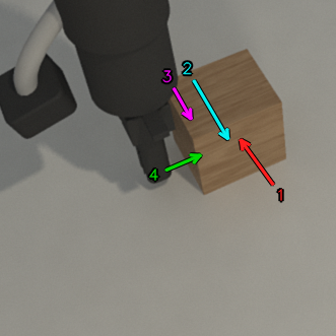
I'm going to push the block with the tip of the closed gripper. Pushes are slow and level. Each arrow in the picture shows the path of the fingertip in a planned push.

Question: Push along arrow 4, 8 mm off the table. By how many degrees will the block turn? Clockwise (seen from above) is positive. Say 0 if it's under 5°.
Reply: 0
